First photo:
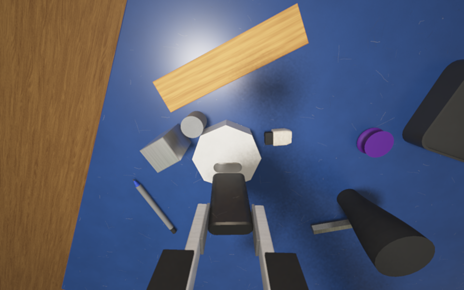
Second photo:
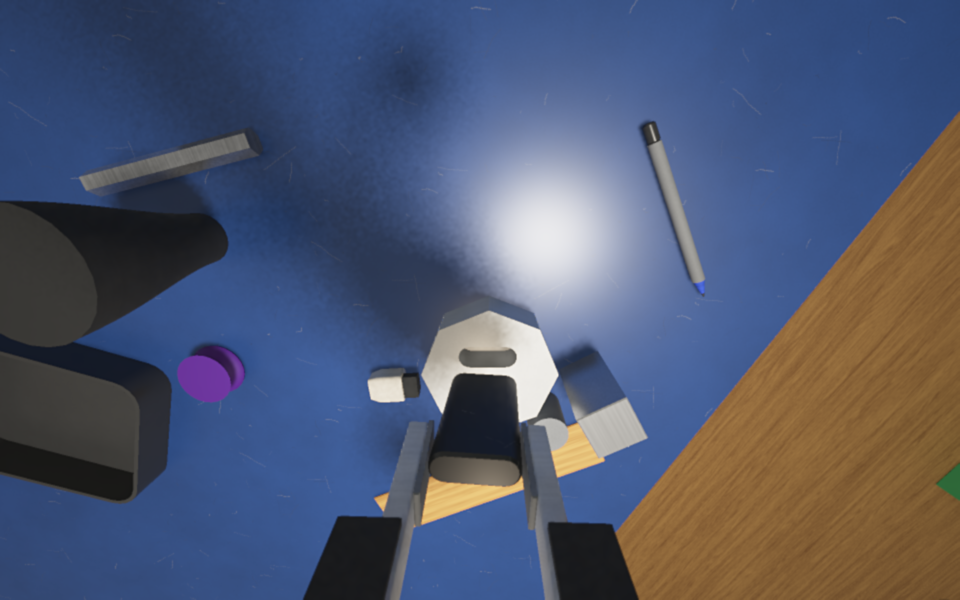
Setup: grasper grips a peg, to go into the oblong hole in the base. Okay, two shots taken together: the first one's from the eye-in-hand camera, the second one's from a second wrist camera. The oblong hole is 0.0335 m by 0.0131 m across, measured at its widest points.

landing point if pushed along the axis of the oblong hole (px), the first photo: (229, 166)
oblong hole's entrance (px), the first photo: (227, 167)
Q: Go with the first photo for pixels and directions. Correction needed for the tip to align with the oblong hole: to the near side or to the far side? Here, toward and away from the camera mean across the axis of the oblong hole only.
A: far side
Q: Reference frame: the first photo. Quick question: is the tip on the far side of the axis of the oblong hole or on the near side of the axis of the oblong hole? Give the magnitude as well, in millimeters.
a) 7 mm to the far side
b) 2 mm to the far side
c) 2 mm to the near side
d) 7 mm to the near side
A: c
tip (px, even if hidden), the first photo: (228, 177)
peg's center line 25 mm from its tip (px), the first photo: (229, 193)
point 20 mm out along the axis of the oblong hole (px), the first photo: (227, 176)
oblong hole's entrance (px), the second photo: (487, 357)
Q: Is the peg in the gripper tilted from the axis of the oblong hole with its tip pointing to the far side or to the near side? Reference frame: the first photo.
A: near side
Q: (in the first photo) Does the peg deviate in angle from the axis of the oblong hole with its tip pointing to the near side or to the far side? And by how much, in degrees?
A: 4° to the near side
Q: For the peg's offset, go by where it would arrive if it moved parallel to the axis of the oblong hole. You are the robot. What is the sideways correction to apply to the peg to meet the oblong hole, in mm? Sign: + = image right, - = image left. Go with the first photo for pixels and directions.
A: -1 mm
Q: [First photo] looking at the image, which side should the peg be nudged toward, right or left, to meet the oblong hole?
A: left
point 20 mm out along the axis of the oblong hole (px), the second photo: (487, 375)
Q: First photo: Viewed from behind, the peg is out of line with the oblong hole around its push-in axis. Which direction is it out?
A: Clockwise
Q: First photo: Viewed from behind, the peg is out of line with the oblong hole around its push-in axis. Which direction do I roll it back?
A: Counterclockwise
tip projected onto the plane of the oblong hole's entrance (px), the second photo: (485, 360)
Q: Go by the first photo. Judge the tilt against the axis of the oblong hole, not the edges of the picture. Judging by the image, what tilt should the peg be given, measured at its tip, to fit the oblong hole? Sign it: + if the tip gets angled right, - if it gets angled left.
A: 3°
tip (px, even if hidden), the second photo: (484, 384)
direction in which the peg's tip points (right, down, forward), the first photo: [-0.04, -0.42, 0.91]
